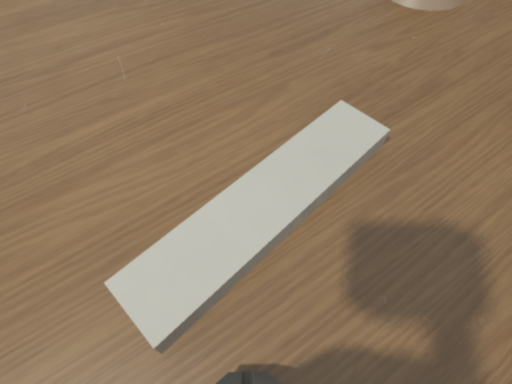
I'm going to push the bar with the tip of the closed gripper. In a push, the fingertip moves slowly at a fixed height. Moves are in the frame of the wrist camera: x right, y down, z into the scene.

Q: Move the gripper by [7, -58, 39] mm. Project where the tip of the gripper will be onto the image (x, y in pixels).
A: [265, 195]

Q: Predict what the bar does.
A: It slides, and turns clockwise by about 15° (seen from above).
